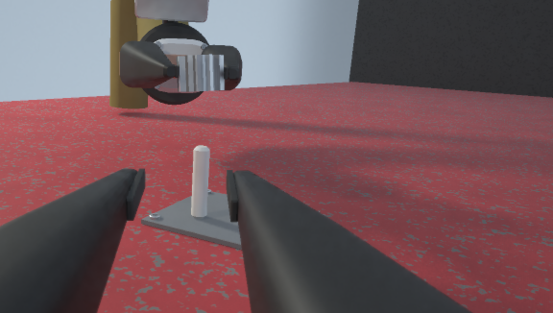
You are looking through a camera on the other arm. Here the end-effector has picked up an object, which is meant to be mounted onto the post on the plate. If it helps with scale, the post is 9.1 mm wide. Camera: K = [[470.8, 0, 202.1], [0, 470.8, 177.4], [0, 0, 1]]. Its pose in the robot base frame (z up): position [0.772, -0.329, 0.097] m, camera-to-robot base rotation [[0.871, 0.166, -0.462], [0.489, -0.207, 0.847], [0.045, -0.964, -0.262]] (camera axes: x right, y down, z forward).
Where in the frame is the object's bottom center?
(201, 90)
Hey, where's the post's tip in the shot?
(201, 146)
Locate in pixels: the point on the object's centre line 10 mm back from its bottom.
(200, 71)
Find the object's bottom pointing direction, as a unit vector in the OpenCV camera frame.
[0.04, 0.98, 0.20]
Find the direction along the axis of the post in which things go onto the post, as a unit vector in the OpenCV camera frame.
[-0.05, 0.96, 0.26]
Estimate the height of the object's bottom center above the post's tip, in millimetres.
30.5
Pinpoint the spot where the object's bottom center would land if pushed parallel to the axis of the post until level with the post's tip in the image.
(198, 146)
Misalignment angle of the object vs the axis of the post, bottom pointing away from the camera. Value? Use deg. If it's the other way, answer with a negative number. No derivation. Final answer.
-4
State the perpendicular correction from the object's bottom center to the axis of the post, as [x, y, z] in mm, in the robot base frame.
[1.5, 1.1, 0.0]
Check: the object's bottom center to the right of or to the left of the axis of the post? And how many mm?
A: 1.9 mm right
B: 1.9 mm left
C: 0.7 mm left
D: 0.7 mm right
B
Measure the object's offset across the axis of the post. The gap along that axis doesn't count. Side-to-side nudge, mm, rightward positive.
1.9 mm
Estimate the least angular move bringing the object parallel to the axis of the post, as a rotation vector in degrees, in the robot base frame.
[1, 6, 0]
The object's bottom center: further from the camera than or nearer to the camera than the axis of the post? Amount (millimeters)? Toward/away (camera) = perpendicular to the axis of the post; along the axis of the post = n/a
Unclear from this view: probably between 9.0 mm nearer and 3.0 mm further. I'd look again from closer, or from another side.
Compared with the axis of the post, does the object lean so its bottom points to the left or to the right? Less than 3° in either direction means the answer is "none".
Right
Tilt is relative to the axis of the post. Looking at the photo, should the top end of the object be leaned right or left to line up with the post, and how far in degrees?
Right, 5°
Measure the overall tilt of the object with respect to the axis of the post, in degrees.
6
